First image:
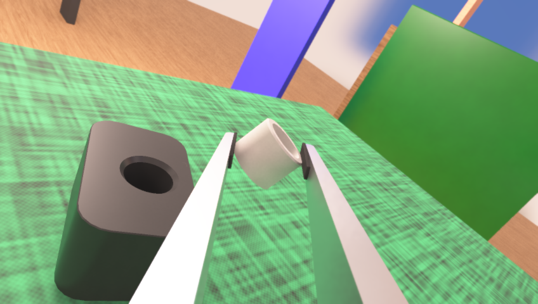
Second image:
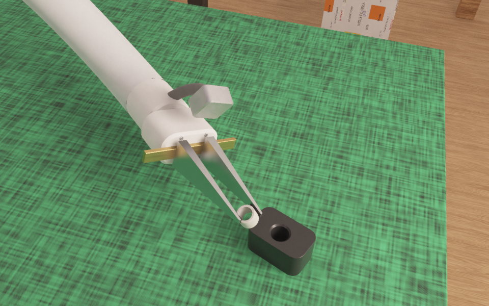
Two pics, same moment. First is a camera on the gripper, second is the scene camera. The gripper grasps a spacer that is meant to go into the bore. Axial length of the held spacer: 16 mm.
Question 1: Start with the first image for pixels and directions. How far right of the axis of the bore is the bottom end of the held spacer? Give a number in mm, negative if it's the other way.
34
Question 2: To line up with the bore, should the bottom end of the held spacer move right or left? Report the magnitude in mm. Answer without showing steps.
left, 34 mm
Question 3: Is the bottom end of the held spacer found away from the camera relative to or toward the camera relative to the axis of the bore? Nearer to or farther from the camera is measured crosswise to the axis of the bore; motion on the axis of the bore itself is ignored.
toward
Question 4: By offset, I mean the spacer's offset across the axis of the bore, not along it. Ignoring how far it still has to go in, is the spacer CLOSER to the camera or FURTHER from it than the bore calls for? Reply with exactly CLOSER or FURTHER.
CLOSER
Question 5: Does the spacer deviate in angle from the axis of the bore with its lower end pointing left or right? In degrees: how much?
left, 24 degrees
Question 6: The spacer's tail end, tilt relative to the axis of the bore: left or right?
right
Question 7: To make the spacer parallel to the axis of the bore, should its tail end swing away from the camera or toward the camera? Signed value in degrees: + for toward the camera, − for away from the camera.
4
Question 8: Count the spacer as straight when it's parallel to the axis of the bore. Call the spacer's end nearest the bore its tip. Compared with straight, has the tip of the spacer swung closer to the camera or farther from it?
closer
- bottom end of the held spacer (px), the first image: [251, 165]
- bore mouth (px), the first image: [150, 173]
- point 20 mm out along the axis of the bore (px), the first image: [166, 135]
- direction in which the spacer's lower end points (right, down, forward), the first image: [-0.78, 0.58, 0.25]
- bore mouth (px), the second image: [280, 232]
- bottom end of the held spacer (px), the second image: [249, 219]
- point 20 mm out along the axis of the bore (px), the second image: [281, 221]
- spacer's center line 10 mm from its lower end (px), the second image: [246, 215]
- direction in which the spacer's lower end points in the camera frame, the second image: [0.28, 0.48, 0.83]
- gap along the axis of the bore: 31 mm
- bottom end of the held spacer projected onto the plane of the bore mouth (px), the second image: [248, 236]
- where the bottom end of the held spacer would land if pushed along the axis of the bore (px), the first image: [218, 225]
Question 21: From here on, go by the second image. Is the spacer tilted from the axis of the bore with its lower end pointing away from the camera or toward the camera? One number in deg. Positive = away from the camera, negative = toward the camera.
18
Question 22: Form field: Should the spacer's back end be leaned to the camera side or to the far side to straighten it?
The back end should be leaned 18° to the far side.
